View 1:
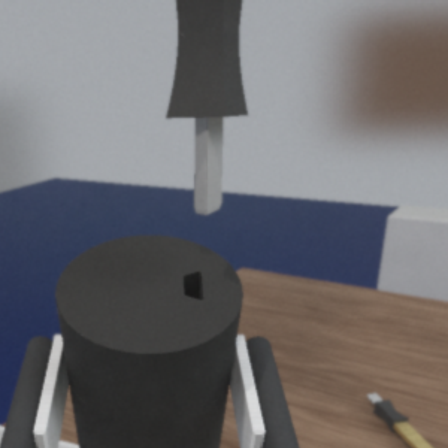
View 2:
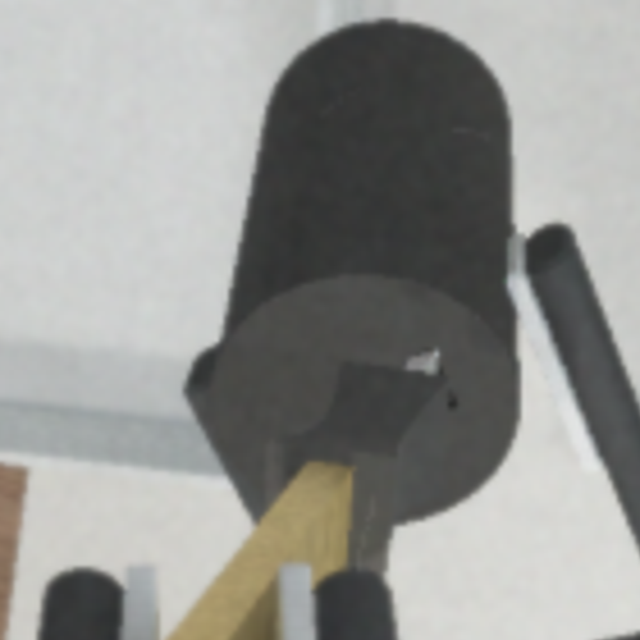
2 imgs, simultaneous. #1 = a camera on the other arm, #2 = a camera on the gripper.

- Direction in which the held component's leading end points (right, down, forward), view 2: [0.27, -0.38, 0.89]

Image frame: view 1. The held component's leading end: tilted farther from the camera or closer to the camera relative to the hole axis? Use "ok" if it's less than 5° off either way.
Closer
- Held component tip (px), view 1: (206, 211)
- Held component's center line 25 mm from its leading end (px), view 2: (362, 468)
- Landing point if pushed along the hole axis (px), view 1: (202, 261)

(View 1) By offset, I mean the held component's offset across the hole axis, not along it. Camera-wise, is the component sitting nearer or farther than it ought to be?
farther

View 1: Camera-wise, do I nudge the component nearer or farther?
nearer
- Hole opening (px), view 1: (193, 285)

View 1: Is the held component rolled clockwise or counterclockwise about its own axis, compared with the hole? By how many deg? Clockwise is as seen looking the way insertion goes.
25° clockwise

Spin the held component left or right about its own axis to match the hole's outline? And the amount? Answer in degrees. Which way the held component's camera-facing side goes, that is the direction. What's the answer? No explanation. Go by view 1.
25° right
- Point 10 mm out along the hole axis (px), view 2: (428, 444)
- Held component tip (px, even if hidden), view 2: (422, 384)
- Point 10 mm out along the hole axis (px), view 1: (196, 234)
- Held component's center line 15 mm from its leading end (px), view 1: (208, 111)
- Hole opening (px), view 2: (430, 383)
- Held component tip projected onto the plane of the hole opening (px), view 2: (424, 324)
